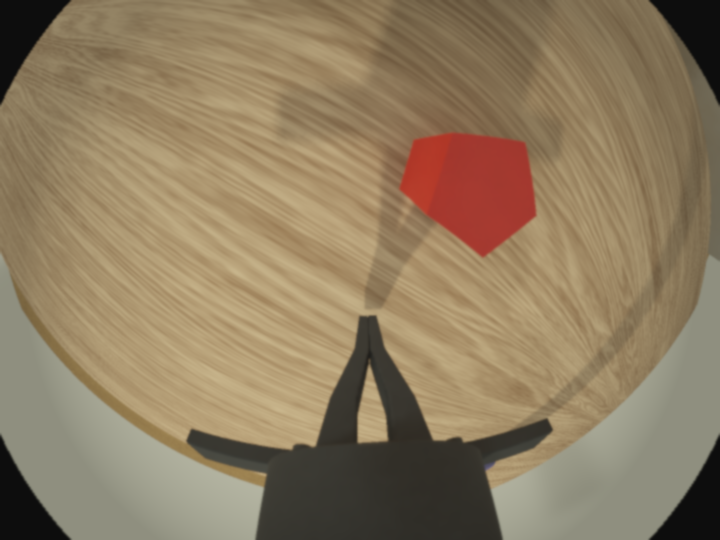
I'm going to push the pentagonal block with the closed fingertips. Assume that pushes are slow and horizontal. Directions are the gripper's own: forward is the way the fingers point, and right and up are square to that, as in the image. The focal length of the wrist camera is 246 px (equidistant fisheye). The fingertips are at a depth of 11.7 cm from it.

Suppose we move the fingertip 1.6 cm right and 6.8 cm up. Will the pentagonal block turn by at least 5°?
Yes.

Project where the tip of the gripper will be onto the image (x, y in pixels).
(410, 177)

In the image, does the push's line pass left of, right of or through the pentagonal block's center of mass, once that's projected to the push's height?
Left of it

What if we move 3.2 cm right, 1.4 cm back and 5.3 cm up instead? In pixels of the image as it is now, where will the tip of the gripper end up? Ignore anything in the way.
(459, 227)

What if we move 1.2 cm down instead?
(367, 342)

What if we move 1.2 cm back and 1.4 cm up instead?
(369, 316)

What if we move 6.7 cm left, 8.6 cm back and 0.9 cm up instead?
(152, 467)

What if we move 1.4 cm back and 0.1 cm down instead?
(368, 345)
